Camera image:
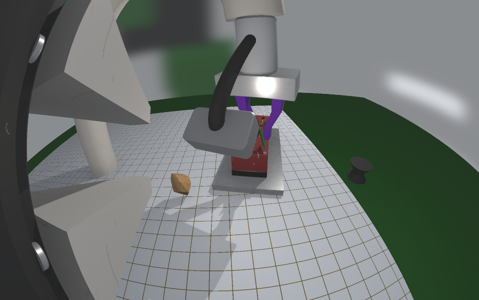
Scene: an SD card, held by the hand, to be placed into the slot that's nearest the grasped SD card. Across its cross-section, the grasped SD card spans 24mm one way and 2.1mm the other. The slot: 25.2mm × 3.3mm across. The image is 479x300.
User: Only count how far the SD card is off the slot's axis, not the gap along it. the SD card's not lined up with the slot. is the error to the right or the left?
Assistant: to the right
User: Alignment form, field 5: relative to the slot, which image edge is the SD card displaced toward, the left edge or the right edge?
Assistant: Right edge
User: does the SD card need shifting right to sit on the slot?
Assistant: no
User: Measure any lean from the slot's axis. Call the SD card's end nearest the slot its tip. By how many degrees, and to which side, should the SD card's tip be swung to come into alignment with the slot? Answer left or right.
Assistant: 15 degrees, left
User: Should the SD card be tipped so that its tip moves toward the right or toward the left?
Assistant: Its tip should move toward the left.
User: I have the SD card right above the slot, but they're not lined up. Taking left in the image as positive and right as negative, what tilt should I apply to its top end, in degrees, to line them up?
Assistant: -15°
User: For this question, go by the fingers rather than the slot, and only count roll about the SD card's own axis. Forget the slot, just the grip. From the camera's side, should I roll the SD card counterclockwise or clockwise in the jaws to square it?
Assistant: clockwise
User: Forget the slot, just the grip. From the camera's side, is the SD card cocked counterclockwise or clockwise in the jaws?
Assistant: counterclockwise
